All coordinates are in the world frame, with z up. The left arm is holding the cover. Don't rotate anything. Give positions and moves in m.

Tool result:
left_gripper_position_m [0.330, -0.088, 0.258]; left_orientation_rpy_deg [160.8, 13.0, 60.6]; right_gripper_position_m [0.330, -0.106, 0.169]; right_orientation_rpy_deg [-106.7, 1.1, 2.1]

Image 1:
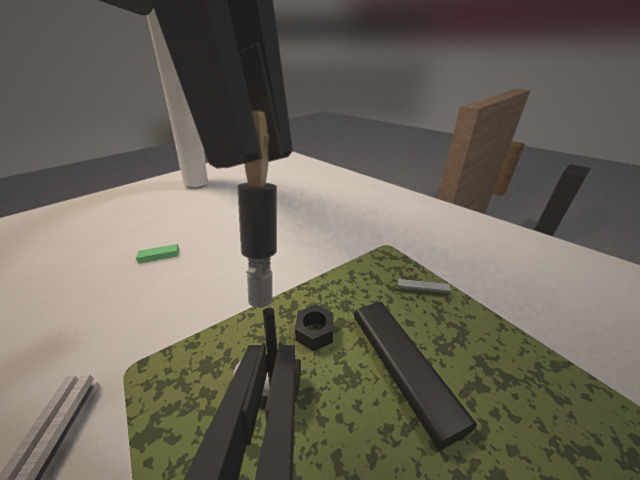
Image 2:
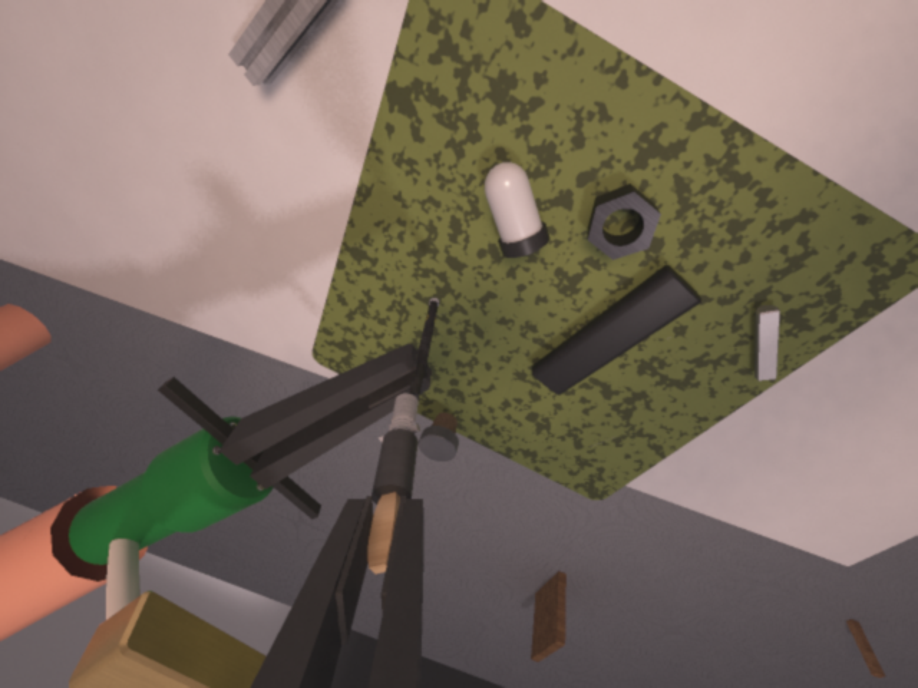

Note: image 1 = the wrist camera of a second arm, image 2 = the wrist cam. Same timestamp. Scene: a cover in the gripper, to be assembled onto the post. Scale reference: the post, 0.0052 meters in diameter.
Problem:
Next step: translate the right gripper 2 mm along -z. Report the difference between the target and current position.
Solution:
[0.000, 0.000, -0.002]
